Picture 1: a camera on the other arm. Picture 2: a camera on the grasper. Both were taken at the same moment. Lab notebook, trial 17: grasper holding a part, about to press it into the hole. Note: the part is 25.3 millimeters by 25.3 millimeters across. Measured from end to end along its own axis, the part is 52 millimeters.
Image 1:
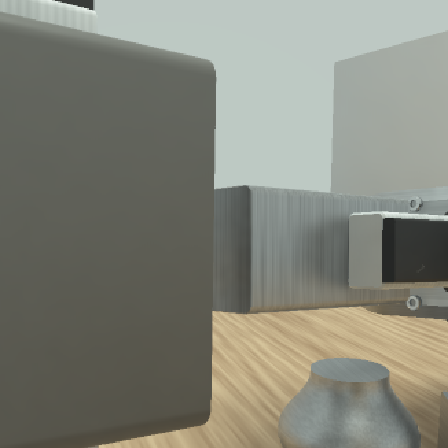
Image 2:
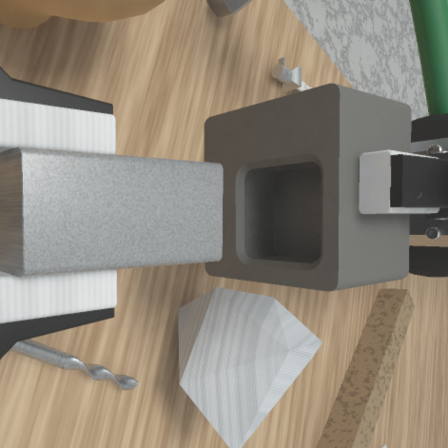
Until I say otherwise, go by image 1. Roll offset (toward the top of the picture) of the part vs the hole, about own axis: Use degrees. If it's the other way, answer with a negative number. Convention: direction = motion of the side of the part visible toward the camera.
1
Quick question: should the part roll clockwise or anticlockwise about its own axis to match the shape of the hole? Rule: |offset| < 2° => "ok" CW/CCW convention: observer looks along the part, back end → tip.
ok
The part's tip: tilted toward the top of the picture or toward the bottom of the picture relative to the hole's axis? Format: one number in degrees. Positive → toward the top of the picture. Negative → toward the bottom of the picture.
0
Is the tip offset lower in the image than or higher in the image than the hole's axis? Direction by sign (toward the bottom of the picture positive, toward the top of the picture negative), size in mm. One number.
6.3
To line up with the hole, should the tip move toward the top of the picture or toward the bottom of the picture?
up
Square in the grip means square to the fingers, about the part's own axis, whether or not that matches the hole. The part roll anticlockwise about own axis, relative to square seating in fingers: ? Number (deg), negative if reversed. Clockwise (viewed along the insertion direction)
0
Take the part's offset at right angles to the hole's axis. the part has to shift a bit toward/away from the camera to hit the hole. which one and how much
away, 0.6 mm
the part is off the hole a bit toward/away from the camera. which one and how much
toward, 0.6 mm
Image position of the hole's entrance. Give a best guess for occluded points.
[92, 214]
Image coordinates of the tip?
[208, 250]
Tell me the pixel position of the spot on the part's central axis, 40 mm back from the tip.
[334, 251]
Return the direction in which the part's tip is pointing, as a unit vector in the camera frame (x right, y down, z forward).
[-0.81, 0.01, -0.59]
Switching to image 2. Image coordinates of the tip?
[191, 212]
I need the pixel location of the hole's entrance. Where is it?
[275, 213]
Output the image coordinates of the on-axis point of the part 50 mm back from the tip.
[12, 212]
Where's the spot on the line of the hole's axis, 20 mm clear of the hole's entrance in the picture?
[227, 213]
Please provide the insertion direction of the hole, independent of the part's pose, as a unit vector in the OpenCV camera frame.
[0.81, -0.04, 0.59]
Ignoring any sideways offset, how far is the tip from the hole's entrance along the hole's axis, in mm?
27.7 mm
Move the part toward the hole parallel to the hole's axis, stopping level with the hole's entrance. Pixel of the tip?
[259, 212]
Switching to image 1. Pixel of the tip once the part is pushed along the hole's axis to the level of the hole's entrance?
[93, 249]
